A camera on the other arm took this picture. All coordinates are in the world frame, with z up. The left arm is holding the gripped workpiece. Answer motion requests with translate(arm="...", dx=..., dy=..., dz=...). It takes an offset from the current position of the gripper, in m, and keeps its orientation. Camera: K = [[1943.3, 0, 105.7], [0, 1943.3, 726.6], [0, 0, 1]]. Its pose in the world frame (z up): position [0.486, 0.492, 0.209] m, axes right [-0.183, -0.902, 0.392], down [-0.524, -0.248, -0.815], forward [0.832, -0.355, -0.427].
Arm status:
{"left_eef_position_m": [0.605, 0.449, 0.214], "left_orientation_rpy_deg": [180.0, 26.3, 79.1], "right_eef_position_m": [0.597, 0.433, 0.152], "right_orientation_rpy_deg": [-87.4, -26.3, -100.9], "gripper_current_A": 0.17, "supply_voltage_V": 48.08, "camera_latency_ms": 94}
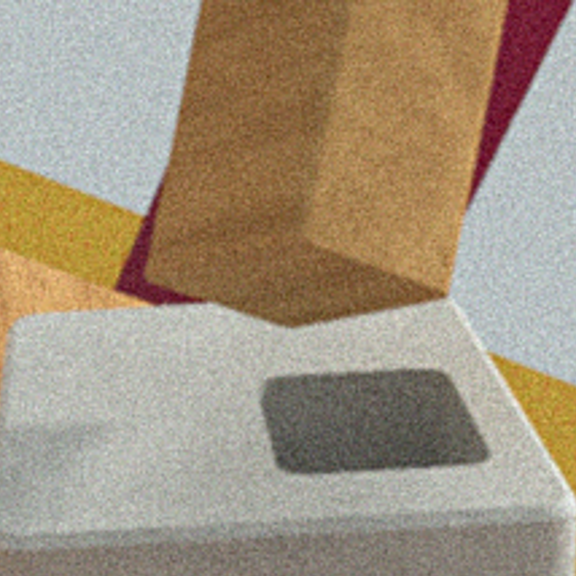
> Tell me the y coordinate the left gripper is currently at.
0.449 m
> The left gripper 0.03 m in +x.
translate(arm="left", dx=0.030, dy=0.000, dz=0.000)
